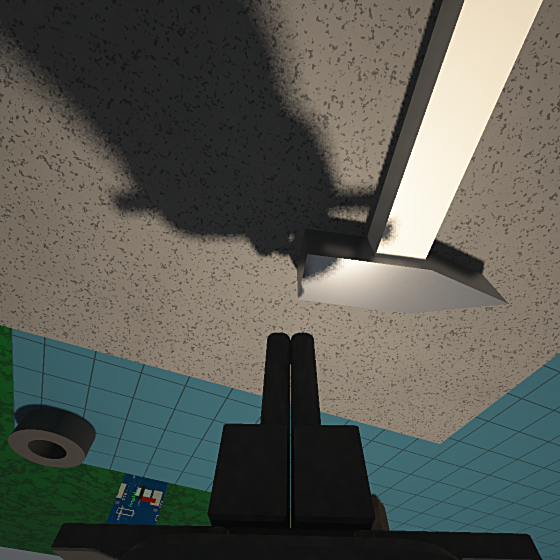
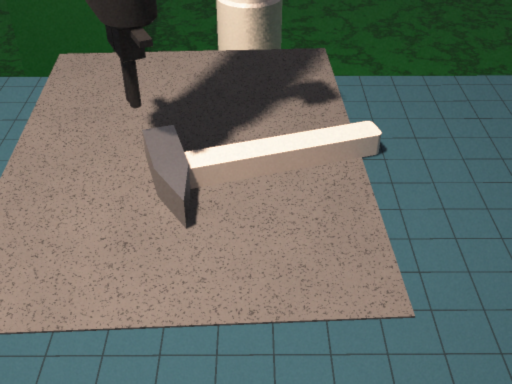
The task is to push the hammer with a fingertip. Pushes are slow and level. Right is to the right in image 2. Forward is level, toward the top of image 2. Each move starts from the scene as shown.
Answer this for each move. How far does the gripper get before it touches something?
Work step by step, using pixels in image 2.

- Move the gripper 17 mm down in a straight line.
Path of the gripper's tip: (133, 102) to (136, 120)
Height above the table: 53 mm to 36 mm
Nothing is in the way.
Answer: All the way

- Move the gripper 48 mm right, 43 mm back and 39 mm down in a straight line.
Path of the gripper's tip: (133, 102) to (188, 169)
Height above the table: 53 mm to 14 mm
After 50 mm, a finger hits the hammer at (174, 152).
Answer: About 50 mm

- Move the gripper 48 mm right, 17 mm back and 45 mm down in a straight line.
Path of the gripper's tip: (133, 102) to (191, 157)
Height above the table: 53 mm to 8 mm
After 40 mm, a finger hits the hammer at (172, 140).
Answer: About 40 mm
